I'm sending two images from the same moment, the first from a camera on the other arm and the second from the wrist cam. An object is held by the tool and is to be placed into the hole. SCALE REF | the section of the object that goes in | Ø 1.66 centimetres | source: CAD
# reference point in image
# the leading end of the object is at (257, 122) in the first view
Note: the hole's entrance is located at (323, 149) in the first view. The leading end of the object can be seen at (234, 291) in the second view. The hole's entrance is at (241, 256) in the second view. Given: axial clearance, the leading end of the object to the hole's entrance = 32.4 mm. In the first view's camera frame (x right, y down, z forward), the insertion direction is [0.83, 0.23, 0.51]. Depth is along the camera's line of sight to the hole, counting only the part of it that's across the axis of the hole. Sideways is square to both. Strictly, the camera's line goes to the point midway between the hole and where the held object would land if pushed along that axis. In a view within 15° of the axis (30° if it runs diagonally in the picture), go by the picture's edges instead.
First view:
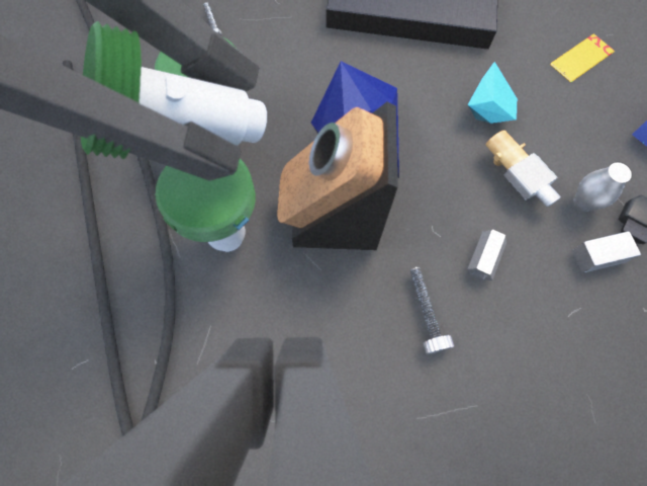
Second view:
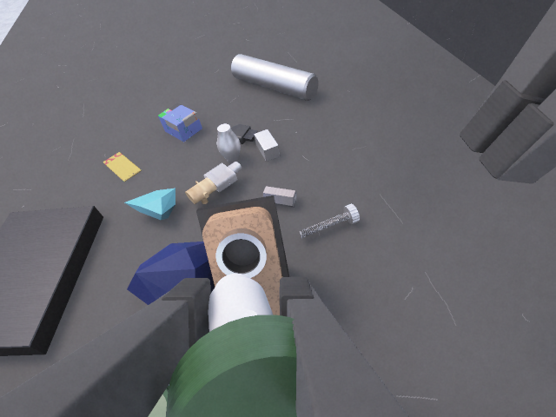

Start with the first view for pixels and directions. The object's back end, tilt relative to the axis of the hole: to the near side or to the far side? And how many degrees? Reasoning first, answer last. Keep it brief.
If it were straight, the object would be seen about 71° from end-on
It's seen about 66° from end-on
Its back end leans 71 - 66 = 5° to the near side, so its tip points to the far side
=> near side, 5°
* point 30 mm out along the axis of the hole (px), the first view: (263, 124)
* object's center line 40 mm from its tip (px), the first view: (156, 102)
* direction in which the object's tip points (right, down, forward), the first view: [0.84, 0.04, 0.55]
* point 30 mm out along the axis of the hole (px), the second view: (235, 288)
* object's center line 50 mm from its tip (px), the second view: (256, 389)
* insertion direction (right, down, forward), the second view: [-0.03, -0.28, 0.96]
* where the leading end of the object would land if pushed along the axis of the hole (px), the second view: (240, 257)
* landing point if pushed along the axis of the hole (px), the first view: (323, 149)

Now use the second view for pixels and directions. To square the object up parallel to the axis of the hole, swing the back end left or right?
left

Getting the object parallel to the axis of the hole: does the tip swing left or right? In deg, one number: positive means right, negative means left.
+11
